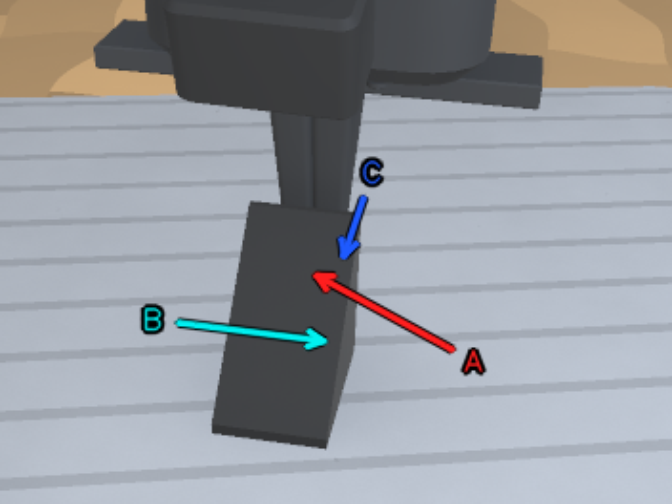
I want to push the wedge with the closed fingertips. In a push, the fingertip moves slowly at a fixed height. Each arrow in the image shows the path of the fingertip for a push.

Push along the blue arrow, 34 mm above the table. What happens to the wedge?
It slides, and turns clockwise by about 15° (seen from above).
